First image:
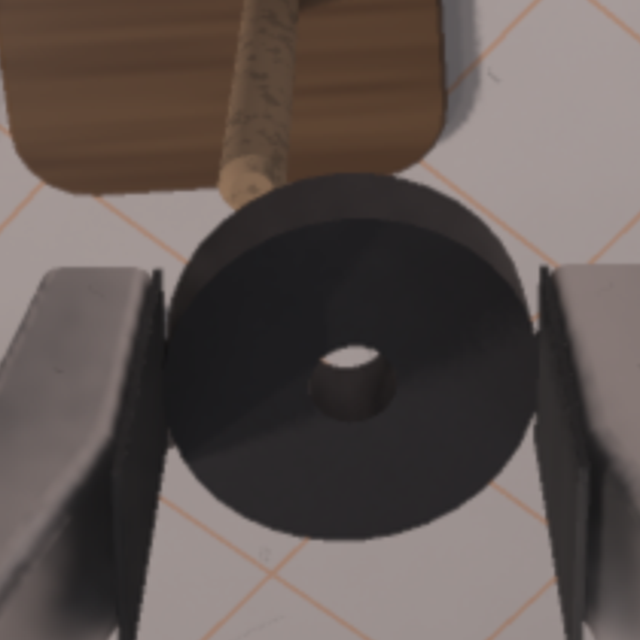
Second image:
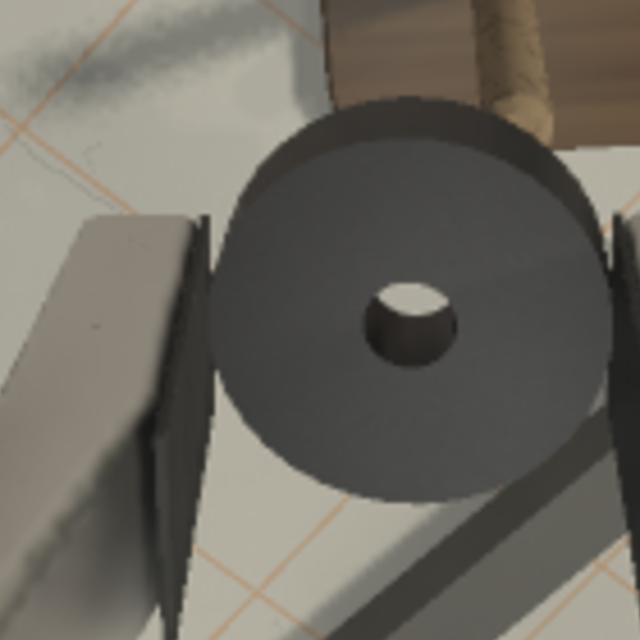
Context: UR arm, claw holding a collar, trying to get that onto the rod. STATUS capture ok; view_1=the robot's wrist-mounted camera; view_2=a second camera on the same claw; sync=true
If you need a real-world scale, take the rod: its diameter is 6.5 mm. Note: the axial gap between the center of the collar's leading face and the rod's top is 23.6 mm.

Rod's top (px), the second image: [518, 134]
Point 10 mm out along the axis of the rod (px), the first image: [245, 247]
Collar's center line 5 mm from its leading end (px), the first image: [351, 366]
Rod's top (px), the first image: [251, 191]
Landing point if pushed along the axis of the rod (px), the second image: [415, 139]
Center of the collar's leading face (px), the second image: [415, 274]
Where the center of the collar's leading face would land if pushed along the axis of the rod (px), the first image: [348, 186]
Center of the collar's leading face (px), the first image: [348, 330]
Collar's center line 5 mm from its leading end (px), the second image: [411, 308]
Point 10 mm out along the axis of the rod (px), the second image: [524, 186]
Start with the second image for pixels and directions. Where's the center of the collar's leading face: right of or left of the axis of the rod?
Left
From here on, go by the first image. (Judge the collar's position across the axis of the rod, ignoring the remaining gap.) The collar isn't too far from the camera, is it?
No, it isn't.
